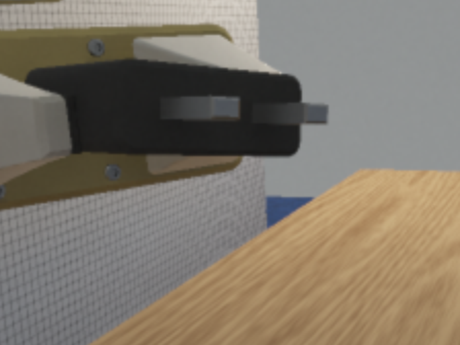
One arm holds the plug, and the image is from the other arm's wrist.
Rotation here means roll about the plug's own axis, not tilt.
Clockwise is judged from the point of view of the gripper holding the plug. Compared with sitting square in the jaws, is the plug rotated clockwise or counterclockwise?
counterclockwise
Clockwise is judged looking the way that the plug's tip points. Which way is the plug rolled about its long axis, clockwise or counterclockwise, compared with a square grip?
counterclockwise
